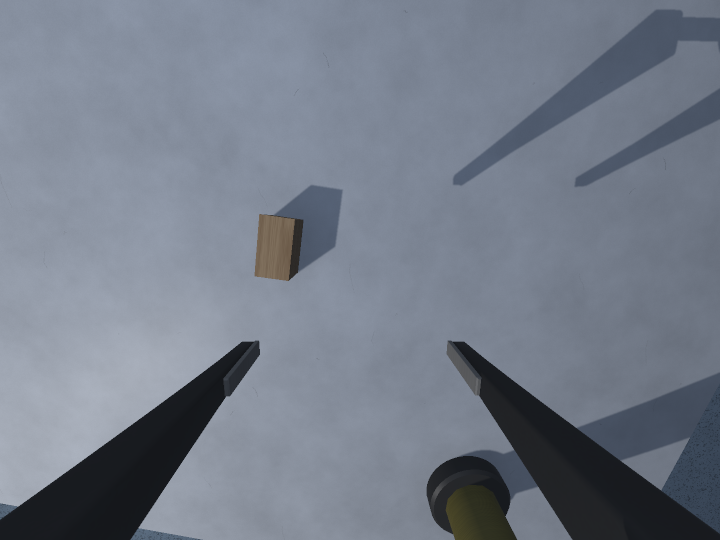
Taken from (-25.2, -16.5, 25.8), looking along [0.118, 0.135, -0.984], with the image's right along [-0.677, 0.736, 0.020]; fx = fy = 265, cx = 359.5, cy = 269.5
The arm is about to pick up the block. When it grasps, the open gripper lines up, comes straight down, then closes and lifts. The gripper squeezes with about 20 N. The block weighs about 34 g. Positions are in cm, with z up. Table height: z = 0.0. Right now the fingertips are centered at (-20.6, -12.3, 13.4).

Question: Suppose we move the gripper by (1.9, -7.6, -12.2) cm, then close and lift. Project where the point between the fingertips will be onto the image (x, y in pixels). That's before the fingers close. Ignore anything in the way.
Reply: (280, 248)

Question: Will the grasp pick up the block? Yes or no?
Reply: Yes

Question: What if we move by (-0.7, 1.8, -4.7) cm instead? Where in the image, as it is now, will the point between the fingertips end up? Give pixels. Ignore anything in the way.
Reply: (380, 324)

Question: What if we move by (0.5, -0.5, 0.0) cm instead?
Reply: (338, 347)
